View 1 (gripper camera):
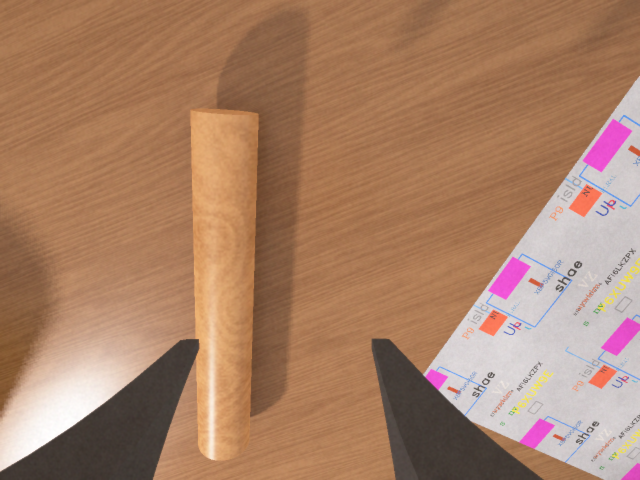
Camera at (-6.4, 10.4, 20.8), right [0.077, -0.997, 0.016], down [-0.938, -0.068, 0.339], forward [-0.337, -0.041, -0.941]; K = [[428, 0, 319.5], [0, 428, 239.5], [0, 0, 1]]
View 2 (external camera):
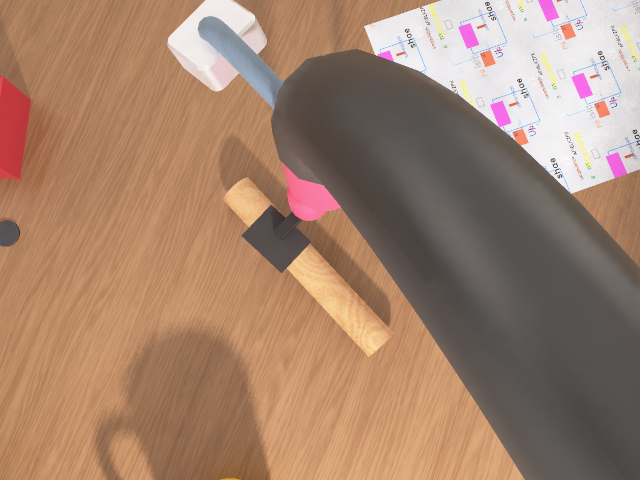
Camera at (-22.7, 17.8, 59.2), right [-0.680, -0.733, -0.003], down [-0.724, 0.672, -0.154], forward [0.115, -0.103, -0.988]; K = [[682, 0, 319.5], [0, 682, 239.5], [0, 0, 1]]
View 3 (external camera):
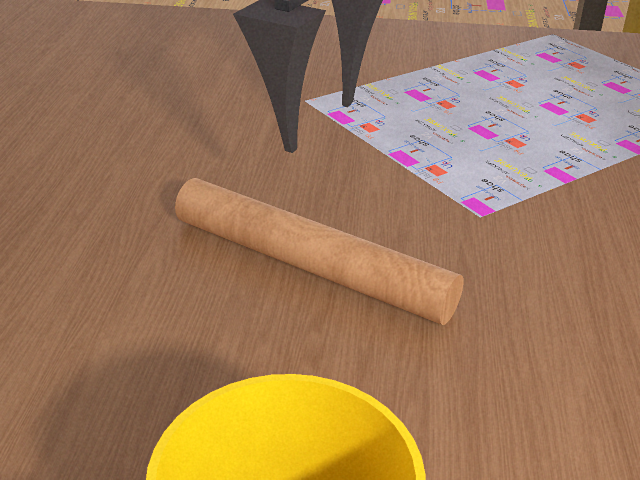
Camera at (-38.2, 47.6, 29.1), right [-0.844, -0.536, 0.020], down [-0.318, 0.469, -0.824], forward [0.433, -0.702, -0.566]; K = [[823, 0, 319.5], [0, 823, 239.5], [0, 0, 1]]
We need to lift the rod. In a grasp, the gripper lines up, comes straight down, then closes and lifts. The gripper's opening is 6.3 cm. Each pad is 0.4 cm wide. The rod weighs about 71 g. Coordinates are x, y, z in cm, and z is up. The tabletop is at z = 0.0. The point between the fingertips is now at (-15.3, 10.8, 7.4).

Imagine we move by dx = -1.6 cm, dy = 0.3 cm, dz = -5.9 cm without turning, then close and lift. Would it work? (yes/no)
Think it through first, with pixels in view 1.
Open fingertips: (222, 304) and (346, 303)
Their height above the table: 1.4 cm
Way in: a finger hits the rod at (217, 321).
Answer: no
